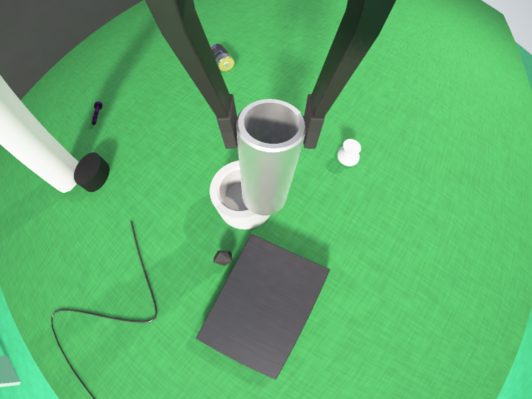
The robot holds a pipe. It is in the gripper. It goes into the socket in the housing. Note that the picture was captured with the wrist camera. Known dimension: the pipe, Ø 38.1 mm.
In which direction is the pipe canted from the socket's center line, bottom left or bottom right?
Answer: left
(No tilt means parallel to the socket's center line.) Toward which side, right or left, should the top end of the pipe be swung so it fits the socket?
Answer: left
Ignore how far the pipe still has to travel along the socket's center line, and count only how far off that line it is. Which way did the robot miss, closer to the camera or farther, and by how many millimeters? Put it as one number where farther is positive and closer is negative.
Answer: -14.2 mm
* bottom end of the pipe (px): (264, 194)
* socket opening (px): (241, 187)
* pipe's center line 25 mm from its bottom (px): (265, 181)
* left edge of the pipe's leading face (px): (242, 199)
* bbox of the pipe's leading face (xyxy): [242, 175, 286, 215]
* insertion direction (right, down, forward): [0.04, 0.39, 0.92]
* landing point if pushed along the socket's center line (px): (264, 196)
